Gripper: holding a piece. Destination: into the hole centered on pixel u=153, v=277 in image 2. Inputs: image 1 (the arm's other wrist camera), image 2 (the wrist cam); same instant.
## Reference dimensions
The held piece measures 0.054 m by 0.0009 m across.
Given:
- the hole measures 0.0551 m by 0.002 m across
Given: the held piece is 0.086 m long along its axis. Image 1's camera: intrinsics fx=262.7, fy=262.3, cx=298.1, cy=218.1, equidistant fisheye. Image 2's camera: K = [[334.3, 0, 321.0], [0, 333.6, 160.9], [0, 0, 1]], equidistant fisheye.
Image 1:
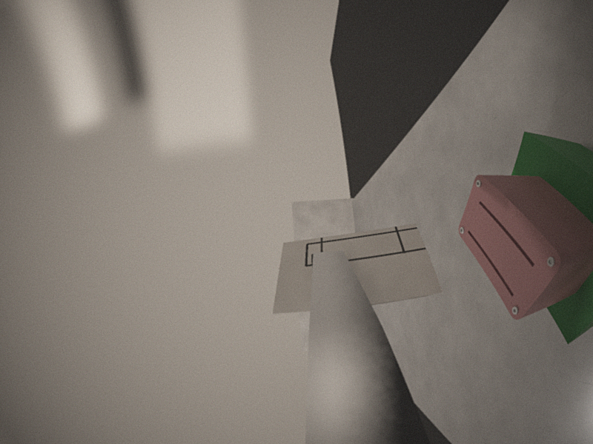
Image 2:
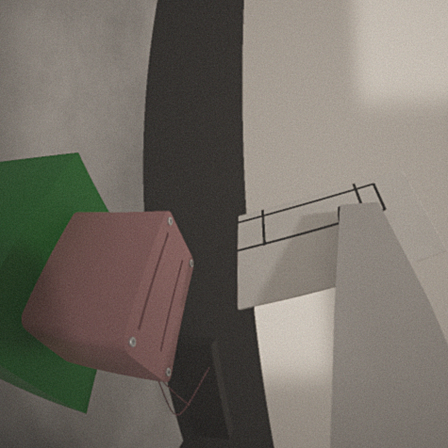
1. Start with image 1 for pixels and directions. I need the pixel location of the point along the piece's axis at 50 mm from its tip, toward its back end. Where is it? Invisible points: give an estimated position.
(340, 267)
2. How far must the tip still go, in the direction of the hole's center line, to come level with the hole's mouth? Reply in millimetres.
39.5 mm
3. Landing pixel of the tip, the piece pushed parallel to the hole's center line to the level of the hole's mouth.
(480, 246)
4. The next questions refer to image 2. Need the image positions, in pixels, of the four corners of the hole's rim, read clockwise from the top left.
(167, 232), (168, 235), (139, 330), (137, 328)
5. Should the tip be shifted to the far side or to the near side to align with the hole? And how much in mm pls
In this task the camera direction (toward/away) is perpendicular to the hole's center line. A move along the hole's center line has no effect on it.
Near side, 7.3 mm
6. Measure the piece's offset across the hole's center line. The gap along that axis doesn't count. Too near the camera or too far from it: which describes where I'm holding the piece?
Too far from it.
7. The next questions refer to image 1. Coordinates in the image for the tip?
(428, 254)
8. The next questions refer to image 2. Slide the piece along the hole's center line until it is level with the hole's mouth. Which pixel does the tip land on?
(160, 258)
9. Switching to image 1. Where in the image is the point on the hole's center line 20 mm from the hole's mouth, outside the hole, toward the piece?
(464, 265)
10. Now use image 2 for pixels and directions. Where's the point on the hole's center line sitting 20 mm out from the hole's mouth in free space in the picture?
(192, 278)
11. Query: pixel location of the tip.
(237, 258)
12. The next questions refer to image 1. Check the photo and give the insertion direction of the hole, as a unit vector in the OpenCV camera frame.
[1.00, -0.06, 0.02]
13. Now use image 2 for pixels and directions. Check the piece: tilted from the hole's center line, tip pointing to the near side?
No
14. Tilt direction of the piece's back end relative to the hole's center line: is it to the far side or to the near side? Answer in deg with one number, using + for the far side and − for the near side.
-5
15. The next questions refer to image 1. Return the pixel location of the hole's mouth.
(489, 260)
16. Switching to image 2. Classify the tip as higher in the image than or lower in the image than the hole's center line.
Higher
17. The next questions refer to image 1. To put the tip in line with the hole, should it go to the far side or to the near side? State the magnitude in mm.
Near side, 7.4 mm
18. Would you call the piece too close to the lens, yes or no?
No
